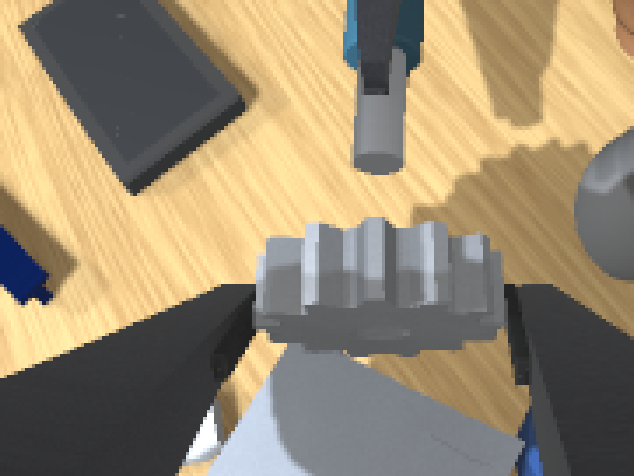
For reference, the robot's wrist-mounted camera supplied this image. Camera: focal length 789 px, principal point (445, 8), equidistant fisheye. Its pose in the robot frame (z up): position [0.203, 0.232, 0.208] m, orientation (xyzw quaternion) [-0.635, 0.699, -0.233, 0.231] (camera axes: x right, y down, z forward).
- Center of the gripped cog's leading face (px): (379, 261)
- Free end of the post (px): (378, 163)
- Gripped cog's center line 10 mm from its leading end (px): (380, 317)
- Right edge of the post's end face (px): (404, 164)
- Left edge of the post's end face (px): (351, 162)
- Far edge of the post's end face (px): (377, 174)
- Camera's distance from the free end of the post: 13.7 cm
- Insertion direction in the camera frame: [-0.01, -0.80, 0.60]
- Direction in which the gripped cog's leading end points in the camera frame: [-0.04, -0.80, 0.60]
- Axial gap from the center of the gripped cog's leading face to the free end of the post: 16.1 mm
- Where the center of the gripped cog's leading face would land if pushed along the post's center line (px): (382, 175)
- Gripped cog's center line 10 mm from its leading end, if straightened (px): (378, 317)
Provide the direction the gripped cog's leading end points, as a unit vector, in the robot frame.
[1.00, -0.04, 0.03]
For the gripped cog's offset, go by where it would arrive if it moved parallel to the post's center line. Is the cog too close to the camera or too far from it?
Too far
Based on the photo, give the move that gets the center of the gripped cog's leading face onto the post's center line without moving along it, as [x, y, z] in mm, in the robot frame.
[-0.1, 0.3, 5.0]
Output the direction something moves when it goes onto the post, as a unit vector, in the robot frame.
[1.00, -0.08, 0.02]
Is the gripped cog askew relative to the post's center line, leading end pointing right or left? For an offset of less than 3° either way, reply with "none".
none
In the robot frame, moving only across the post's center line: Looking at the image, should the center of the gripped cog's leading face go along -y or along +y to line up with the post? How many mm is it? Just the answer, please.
+y, 0.3 mm
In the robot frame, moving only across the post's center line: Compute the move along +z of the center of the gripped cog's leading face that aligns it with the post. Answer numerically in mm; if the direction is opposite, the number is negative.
5.0
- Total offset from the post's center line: 5.0 mm
